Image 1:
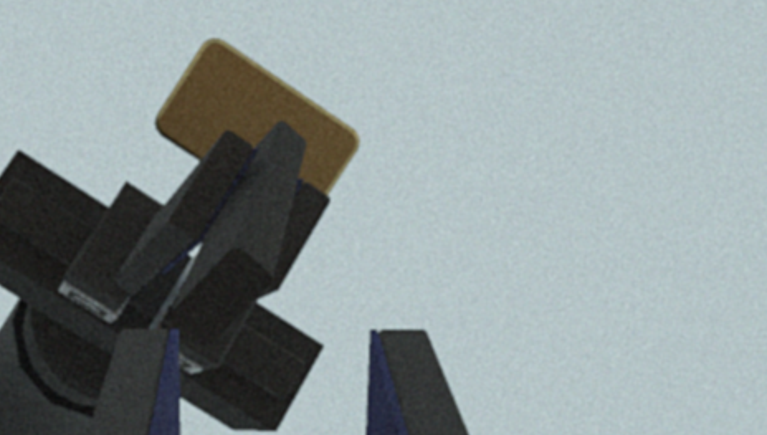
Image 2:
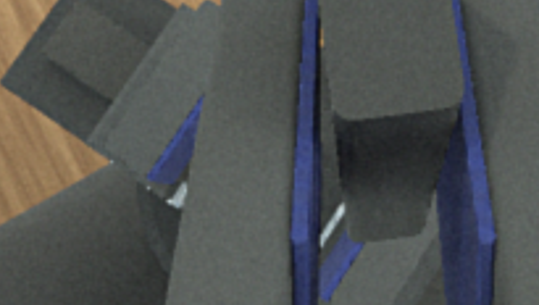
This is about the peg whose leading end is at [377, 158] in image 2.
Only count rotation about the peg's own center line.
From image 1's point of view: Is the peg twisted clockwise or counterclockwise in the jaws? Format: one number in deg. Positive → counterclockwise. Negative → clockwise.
-7
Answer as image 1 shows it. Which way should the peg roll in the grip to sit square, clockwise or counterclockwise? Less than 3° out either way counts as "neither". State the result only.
Counterclockwise
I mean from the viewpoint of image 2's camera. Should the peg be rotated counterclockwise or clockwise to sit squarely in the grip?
Clockwise
